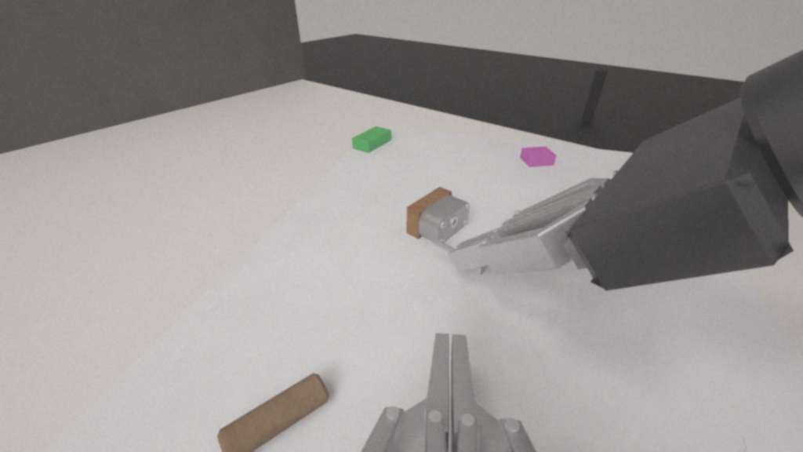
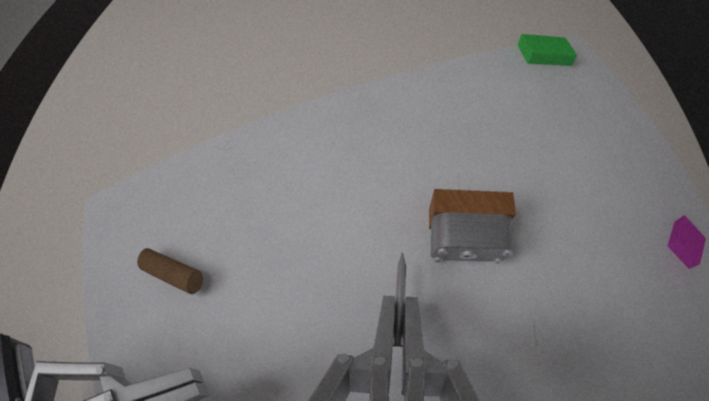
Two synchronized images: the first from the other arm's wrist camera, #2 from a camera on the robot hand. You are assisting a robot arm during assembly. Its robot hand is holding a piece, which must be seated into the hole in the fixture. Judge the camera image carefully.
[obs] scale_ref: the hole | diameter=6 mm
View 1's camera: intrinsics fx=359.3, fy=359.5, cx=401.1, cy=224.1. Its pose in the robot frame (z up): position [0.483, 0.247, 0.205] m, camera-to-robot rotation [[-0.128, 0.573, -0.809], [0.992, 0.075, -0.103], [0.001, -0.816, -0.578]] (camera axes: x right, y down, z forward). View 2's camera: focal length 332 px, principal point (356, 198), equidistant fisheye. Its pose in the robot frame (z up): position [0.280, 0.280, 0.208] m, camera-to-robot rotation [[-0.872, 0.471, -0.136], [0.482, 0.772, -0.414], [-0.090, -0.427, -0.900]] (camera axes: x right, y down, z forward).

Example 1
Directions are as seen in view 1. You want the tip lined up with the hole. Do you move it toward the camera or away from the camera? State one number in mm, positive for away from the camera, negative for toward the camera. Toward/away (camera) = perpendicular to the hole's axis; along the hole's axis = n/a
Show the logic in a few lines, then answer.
View 1: tip at (427, 238), hole at (454, 222)
View 2: tip at (402, 252), hole at (468, 256)
Let g be the gap along the axis, d the offset away from view 1's camera, and s the offset downward in view 1
s ≈ 22.5 mm
In view 1 it looks -14.4 mm out along the axis: 0.91 g + 0.42 d - 0.02 s = -14.4
In view 2 it looks -37.8 mm across the axis (right is positive): 0.58 d - 0.81 s = -37.8
Solving: g = 0.2 mm, d = -33.7 mm
Final answer: 33.7

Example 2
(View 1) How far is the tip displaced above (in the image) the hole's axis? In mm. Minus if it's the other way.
-22.5

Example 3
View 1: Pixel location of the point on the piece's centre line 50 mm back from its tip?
(480, 265)

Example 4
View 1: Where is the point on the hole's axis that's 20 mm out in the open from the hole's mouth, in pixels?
(473, 231)

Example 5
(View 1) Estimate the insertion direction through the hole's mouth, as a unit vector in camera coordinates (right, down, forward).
[-0.75, -0.38, 0.54]

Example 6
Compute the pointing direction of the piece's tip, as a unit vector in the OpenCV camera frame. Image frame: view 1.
[-0.75, -0.38, 0.54]

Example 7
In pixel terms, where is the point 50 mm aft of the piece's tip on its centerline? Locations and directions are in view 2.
(397, 340)

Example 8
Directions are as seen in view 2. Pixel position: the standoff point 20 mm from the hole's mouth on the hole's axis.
(469, 289)

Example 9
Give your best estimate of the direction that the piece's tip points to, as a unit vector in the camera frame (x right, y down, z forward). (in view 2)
[0.09, -0.90, 0.42]

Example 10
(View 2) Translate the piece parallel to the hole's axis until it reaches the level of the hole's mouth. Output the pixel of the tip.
(402, 252)

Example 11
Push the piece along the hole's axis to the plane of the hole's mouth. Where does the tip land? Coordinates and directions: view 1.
(427, 238)
